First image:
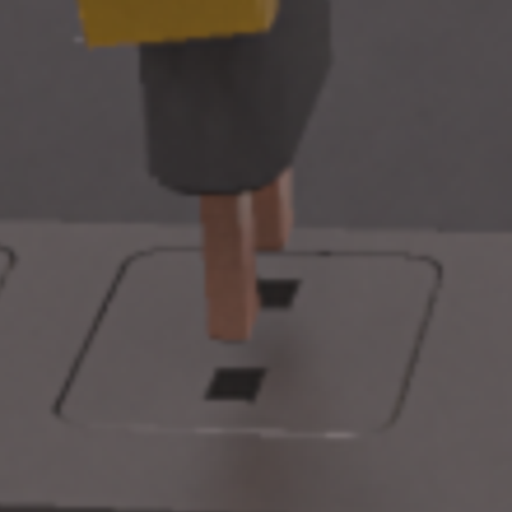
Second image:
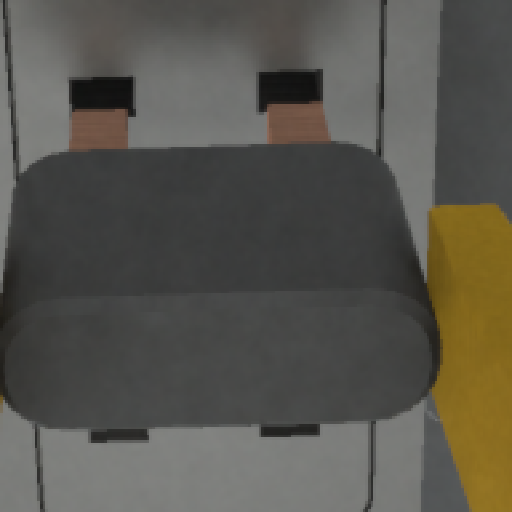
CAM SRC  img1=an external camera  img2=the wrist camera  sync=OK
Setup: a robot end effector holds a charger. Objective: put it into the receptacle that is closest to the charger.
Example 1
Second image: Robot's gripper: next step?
It's lined up and straight, so push it straight in.
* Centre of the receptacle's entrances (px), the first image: (253, 337)
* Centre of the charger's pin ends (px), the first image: (252, 284)
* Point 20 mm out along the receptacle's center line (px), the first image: (243, 161)
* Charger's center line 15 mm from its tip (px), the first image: (244, 151)
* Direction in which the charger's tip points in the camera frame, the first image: [0.07, 0.94, 0.34]
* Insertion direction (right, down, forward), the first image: [0.07, 0.94, 0.34]
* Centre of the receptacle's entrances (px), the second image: (196, 94)
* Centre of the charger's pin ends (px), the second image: (196, 120)
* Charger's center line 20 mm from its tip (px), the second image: (204, 210)
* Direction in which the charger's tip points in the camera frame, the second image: [0.02, -0.41, 0.91]
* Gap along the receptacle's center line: 6.2 mm
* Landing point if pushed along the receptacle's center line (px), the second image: (194, 96)
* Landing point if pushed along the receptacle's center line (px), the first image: (255, 338)
